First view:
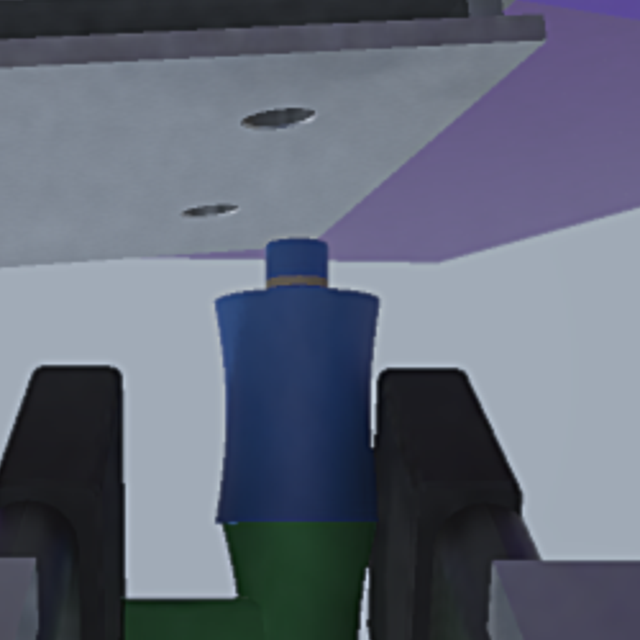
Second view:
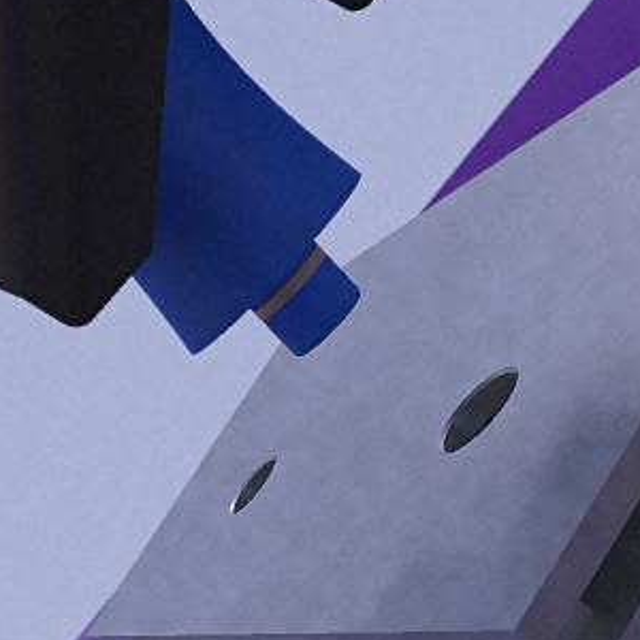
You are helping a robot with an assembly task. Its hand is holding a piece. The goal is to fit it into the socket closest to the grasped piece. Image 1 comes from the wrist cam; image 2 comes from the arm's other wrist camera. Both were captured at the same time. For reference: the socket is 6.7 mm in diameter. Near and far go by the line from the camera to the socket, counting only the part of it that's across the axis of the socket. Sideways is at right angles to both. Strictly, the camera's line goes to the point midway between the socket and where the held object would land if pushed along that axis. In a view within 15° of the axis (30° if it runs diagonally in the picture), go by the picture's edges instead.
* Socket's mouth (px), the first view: (279, 119)
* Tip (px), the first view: (296, 244)
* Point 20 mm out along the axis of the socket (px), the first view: (302, 336)
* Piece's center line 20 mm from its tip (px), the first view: (298, 461)
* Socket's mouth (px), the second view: (477, 410)
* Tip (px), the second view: (329, 325)
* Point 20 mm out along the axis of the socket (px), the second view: (249, 213)
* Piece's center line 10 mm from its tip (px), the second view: (222, 213)
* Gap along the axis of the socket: 1.12 cm
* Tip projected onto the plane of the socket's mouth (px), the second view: (449, 428)
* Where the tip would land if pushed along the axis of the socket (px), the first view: (284, 125)
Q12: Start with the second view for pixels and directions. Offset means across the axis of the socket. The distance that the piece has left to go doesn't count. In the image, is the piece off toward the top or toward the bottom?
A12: Bottom
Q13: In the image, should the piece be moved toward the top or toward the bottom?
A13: Top
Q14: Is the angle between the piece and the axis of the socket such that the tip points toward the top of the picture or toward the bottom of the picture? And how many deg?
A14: 5° down
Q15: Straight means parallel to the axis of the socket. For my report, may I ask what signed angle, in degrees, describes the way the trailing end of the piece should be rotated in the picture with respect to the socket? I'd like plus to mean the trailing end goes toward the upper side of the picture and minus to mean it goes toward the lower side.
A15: -5°
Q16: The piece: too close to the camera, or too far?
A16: Too far
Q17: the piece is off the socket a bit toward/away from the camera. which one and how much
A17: away, 1.8 mm
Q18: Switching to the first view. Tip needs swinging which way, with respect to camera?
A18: Toward the camera.
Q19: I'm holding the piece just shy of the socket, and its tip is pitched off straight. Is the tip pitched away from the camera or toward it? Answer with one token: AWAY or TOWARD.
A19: AWAY
